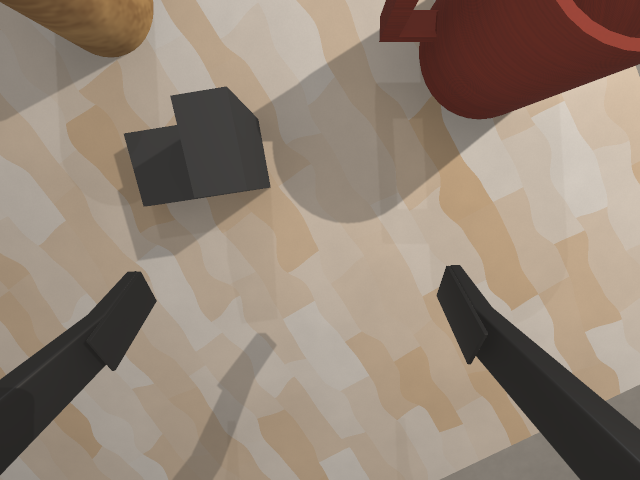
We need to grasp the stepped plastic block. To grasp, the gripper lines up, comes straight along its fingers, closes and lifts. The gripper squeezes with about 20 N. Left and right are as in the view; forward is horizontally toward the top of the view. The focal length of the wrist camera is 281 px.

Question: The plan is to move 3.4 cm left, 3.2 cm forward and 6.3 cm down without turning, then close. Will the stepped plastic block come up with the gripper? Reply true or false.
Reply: true

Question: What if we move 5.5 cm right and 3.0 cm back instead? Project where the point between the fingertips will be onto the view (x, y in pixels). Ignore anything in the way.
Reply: [436, 356]

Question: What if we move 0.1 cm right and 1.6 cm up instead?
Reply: [293, 302]

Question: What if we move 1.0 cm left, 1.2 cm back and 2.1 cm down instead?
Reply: [277, 292]

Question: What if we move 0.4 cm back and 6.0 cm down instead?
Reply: [304, 253]
